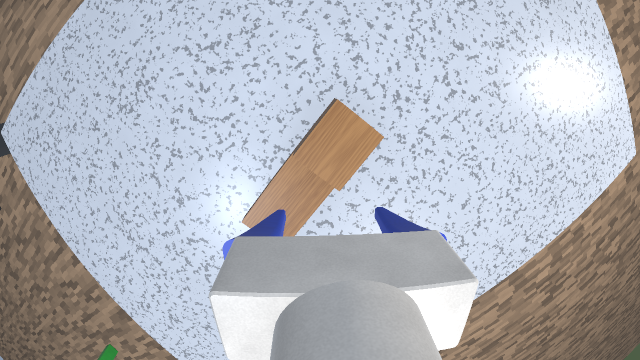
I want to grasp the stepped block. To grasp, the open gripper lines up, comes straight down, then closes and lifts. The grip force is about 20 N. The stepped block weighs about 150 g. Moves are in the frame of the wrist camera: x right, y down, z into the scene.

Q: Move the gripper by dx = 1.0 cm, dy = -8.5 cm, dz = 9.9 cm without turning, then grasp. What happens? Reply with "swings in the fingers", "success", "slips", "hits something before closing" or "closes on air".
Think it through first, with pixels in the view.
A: Open fingertips: (308, 112) and (364, 112)
Their height above the table: 3.1 cm
Way in: clear.
The fingers overlap it by 0.8 cm from their tips.
They meet a corner or a slope.
That's too steep for friction to hold.
Answer: slips
